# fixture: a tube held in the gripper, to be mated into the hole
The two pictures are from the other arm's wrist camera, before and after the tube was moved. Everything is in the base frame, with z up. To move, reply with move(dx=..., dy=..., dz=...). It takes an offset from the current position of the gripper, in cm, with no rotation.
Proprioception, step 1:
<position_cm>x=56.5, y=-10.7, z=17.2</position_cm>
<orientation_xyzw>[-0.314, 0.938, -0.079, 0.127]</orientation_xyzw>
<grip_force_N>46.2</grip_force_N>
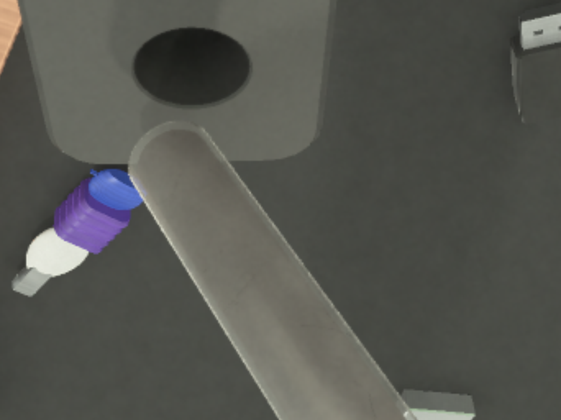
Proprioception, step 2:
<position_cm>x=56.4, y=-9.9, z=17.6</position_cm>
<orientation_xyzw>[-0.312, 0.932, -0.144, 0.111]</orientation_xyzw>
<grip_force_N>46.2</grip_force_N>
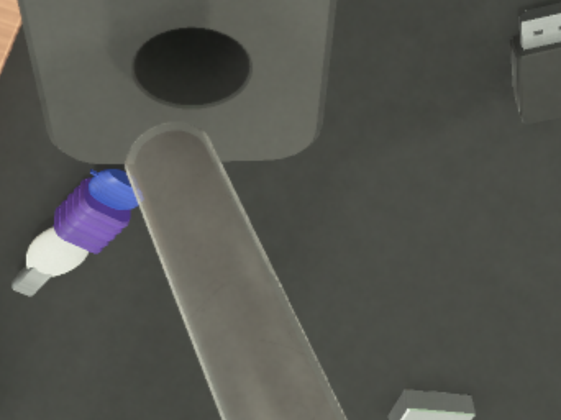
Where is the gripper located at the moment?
x=56.4, y=-9.9, z=17.6

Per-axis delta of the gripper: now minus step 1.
x=-0.1, y=0.8, z=0.4
